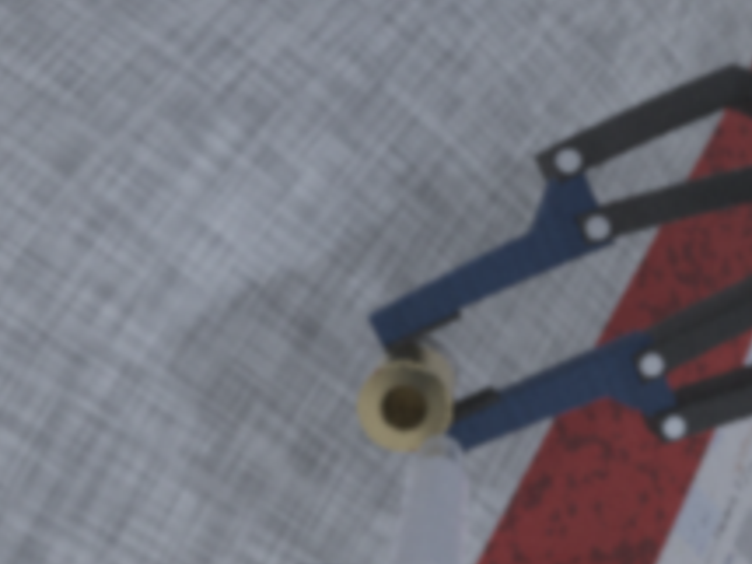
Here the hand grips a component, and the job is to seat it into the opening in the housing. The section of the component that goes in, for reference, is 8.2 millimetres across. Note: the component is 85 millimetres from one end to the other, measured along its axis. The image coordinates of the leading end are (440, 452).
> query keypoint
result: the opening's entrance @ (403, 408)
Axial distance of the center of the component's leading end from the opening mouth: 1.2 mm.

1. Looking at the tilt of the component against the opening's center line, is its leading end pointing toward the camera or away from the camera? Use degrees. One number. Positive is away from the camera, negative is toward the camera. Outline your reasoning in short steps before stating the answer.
If it were straight, the component would be seen about 20° from end-on
It's seen about 21° from end-on
Its back end leans 21 - 20 = 1° away from the camera, so its leading end points toward the camera
Final answer: -1
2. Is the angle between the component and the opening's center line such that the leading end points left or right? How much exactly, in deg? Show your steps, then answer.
Leading end at (440, 452)
30 mm back along its center line: (432, 519)
If it were straight, that would be at (426, 515)
The difference has a component of 6.9 px right
At about 6.33 px/mm, that's 6.9 / 6.33 = 1.1 mm
Its back end leans asin(1.1 / 30) = 2° that way, so its leading end points left
Final answer: left, 2°
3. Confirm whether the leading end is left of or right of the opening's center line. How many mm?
right, 9.3 mm
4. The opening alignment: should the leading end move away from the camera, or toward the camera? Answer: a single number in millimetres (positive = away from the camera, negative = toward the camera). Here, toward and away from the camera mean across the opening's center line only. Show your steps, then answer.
Leading end at (440, 452), opening at (403, 408)
Gap along the axis ≈ 1.2 mm
Pushed straight in, it lands at (441, 450)
Its miss has a component of 29.0 px away from the camera
Scale that way ≈ 4.94 px/mm
Offset = 29.0 / 4.94 = 5.9 mm
Final answer: -5.9
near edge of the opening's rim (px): (410, 386)
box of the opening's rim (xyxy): [379, 385, 428, 431]
